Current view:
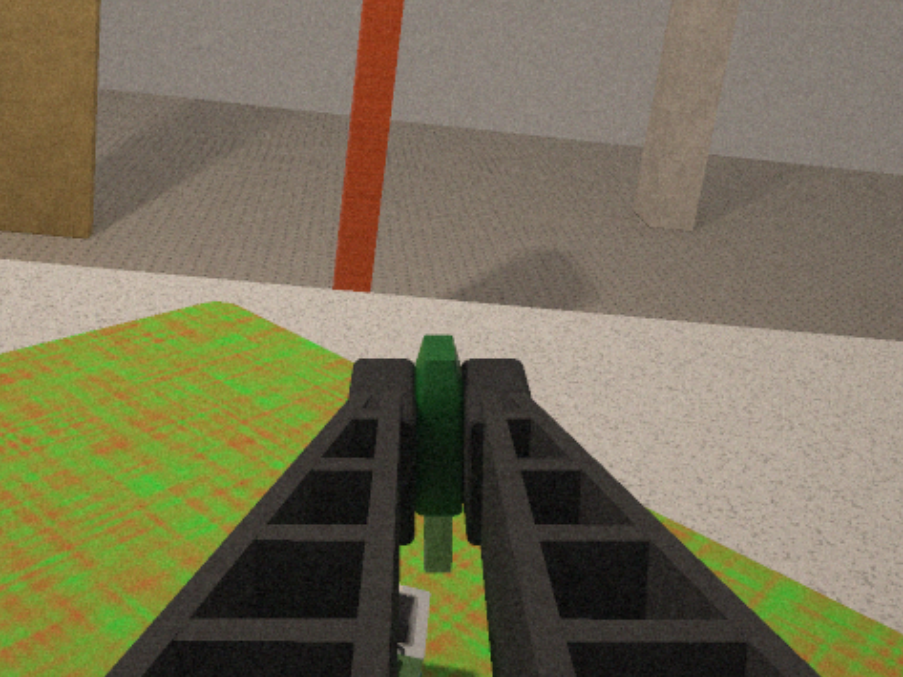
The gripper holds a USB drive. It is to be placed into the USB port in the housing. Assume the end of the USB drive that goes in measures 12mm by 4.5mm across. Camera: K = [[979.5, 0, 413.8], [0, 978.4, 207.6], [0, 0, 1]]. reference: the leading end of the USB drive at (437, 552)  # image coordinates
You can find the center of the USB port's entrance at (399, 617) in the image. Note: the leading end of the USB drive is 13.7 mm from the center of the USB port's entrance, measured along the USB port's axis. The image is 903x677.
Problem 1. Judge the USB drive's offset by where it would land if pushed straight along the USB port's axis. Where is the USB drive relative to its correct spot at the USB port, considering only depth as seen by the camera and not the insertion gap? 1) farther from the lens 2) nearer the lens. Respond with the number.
1
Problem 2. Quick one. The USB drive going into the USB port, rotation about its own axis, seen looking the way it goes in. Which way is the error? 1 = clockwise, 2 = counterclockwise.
2
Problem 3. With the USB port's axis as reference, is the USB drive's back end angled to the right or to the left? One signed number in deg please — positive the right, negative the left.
-12
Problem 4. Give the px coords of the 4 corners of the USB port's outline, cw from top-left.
(388, 591), (415, 597), (410, 645), (381, 638)
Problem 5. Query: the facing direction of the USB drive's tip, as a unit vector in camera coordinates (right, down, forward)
[0.00, 0.97, 0.24]
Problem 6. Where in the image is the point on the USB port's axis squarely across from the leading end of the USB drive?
(415, 550)
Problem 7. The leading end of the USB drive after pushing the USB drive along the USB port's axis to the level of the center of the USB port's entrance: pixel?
(420, 619)
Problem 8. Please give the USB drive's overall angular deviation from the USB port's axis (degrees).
12°
